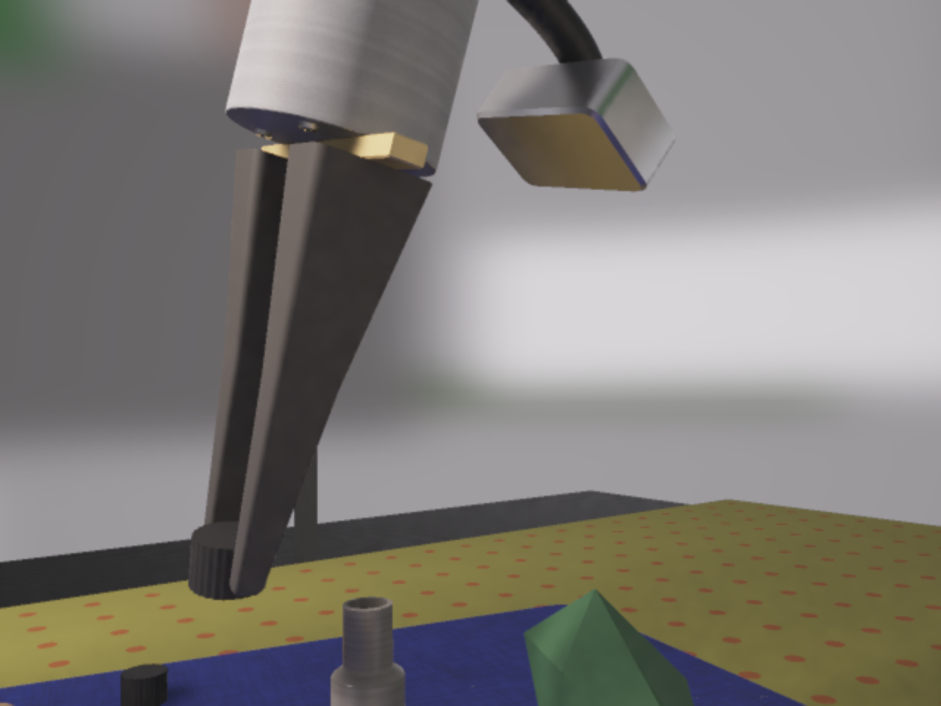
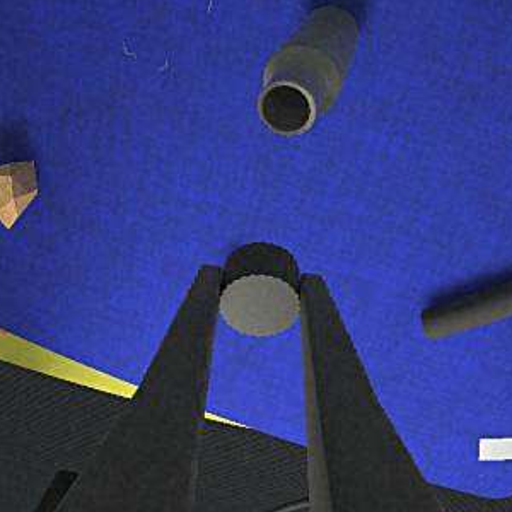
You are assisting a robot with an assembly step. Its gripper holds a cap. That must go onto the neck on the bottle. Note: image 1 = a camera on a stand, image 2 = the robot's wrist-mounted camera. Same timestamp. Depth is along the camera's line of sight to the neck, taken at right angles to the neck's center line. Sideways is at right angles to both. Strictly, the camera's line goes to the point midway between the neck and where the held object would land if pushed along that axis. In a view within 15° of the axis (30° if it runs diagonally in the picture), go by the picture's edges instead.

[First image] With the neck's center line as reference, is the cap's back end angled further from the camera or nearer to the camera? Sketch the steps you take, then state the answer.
Leading end at (227, 583)
10 mm back along its center line: (230, 550)
If it were straight, that would be at (227, 548)
The difference has a component of 1.5 px nearer to the camera
At about 0.75 px/mm, that's 1.5 / 0.75 = 2.0 mm
Its back end leans asin(2.0 / 10) = 12° that way, so its leading end points further from the camera
So: nearer
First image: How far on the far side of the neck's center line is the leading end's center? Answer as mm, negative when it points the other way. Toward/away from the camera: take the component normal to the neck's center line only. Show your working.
The first image: leading end at (227, 583), neck at (367, 602)
The second image: leading end at (261, 273), neck at (285, 108)
Let g be the gap along the axis, d the offset away from the first image's camera, and s the offset to the right in the first image
s ≈ -41.4 mm
In the first image it looks 7.1 mm out along the axis: 0.97 g + 0.25 d + 0.02 s = 7.1
In the second image it looks 17.3 mm across the axis (right is positive): -1.0 d = 17.3
Solving: g = 12.6 mm, d = -17.3 mm
So: -17.3
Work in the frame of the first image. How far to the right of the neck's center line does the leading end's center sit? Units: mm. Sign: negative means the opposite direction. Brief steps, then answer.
Leading end at (227, 583), neck at (367, 602)
Gap along the axis ≈ 12.8 mm
Pushed straight on, it lands at (227, 628)
Its miss has a component of 139.8 px to the left
Scale that way ≈ 3.38 px/mm
Offset = 139.8 / 3.38 = 41.4 mm
So: -41.4
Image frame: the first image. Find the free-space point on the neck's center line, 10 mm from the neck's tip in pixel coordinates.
(367, 571)
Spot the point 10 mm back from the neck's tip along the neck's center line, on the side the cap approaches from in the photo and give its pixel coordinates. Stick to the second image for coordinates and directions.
(277, 122)
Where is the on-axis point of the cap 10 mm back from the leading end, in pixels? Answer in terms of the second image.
(260, 295)
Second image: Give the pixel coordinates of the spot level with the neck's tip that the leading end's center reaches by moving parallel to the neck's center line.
(271, 248)
